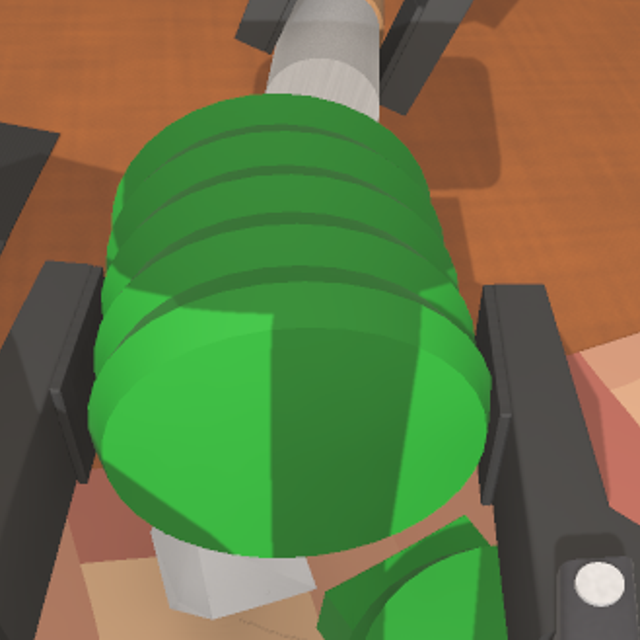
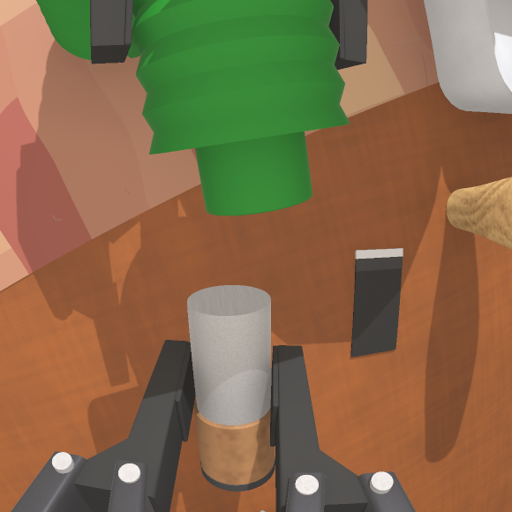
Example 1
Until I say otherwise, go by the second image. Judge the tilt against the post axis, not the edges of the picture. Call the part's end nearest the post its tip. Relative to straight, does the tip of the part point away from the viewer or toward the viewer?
away
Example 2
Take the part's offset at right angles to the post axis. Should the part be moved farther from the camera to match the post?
Yes
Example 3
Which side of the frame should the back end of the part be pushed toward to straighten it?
Right
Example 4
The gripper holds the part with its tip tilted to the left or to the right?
The tip is tilted to the right.
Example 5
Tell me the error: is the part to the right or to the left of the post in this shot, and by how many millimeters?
To the right, 8.2 millimeters
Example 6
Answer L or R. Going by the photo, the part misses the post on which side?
R
